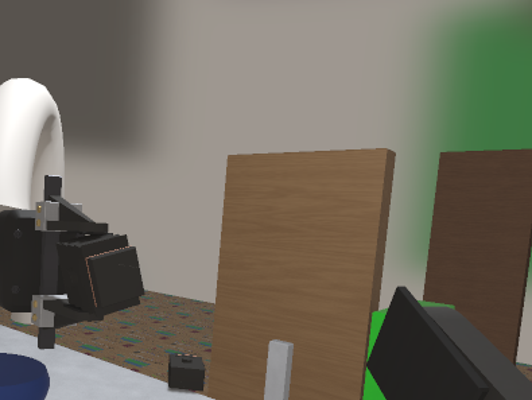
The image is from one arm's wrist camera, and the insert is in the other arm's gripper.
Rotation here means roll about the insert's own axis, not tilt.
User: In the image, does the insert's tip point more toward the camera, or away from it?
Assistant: Toward
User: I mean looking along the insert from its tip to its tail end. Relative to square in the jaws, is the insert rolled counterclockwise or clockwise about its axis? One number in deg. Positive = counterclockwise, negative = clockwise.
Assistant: 15
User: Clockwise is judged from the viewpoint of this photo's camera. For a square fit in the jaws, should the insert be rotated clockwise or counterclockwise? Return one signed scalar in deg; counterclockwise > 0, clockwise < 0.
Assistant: -15
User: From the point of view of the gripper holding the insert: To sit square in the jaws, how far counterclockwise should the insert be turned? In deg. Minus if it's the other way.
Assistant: 15
